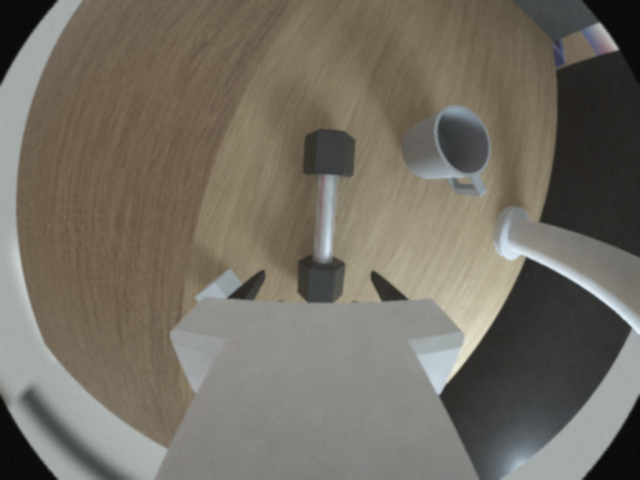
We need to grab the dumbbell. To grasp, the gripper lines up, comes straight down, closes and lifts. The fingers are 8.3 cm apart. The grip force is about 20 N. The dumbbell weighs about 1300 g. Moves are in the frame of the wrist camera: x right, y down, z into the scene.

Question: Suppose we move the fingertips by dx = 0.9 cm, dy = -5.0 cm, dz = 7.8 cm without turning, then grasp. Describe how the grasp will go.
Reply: It slips out of the fingers as they lift.

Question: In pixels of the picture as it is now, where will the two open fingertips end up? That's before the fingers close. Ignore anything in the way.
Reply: (289, 219) and (362, 220)

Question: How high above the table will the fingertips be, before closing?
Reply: 3.2 cm

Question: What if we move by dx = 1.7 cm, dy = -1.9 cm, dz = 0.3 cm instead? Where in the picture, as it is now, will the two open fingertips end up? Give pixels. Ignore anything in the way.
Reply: (286, 249) and (389, 249)

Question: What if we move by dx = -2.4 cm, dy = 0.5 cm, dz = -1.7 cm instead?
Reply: (229, 283) and (342, 286)

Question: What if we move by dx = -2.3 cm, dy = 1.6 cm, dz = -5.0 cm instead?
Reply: (211, 310) and (349, 317)

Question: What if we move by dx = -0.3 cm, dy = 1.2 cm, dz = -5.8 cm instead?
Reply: (235, 310) and (387, 312)
